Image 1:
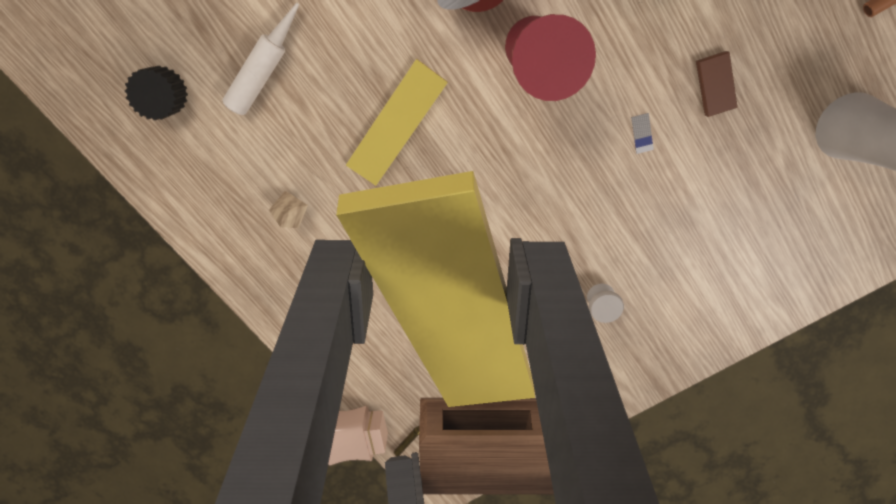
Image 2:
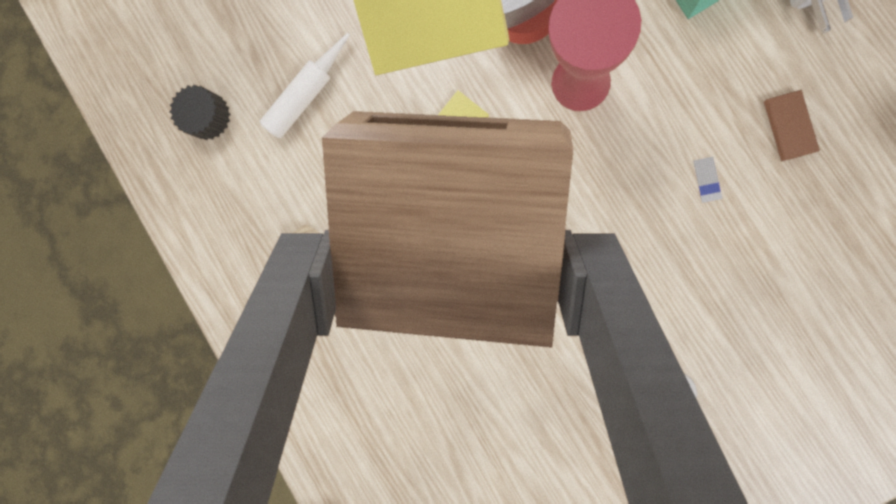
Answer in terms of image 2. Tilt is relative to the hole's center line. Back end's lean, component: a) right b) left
b
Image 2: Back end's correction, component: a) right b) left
a
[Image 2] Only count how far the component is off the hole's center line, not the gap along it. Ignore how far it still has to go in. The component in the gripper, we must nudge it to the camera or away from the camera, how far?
To the camera, 2 mm.
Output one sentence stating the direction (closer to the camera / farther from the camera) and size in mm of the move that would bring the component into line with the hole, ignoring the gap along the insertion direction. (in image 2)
Move it 2 mm closer to the camera.
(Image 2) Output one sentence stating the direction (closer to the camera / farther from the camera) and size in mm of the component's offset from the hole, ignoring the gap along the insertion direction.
The component is 2 mm farther from the camera.
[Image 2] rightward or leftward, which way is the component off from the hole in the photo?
rightward
